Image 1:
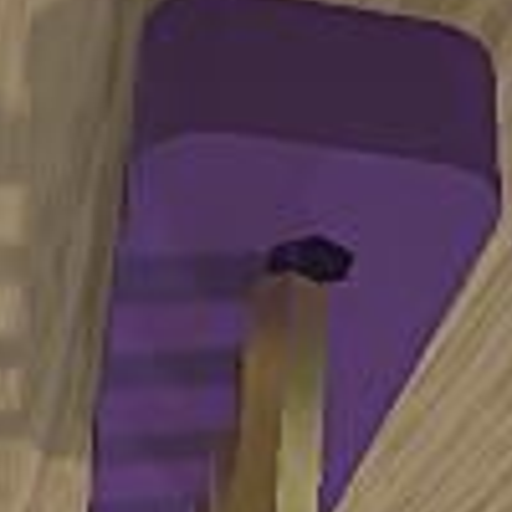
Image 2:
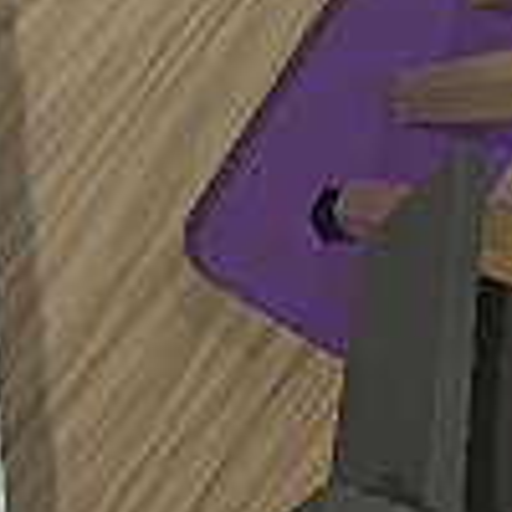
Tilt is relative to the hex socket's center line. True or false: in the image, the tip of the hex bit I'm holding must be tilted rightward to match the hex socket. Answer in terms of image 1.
False

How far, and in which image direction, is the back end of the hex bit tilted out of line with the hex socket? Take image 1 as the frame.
3° to the left

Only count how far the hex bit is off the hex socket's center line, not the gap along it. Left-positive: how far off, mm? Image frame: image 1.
2 mm

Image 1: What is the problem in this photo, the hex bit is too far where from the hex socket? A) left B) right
A

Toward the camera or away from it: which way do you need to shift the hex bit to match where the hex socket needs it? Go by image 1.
Toward

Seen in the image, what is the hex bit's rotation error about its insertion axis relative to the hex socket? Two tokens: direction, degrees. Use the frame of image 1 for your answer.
anticlockwise 8
